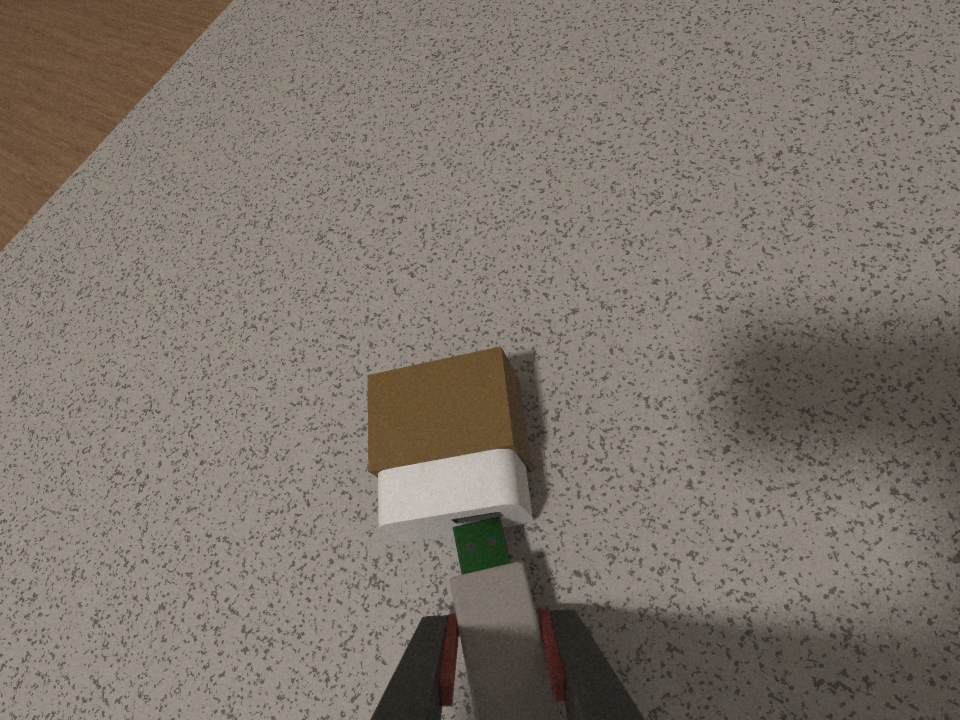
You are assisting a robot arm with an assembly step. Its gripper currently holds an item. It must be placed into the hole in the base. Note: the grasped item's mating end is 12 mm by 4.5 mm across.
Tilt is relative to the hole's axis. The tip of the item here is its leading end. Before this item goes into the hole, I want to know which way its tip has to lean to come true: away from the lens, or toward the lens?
Toward the lens
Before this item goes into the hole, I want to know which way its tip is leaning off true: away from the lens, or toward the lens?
Away from the lens
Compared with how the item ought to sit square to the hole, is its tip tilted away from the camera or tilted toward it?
Away from the camera
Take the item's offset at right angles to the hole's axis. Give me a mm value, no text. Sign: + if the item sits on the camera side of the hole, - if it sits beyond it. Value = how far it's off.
-2.3
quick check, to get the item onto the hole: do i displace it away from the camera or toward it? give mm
toward the camera, 2.3 mm
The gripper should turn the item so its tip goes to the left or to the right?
So the tip goes to the right.
